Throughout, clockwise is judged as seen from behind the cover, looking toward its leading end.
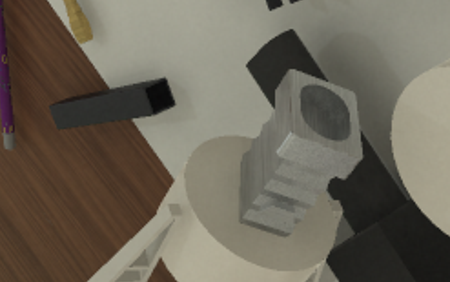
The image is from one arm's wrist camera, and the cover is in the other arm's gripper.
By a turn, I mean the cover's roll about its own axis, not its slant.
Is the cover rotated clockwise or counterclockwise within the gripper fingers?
Counterclockwise
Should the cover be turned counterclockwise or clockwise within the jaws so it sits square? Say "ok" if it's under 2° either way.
Clockwise
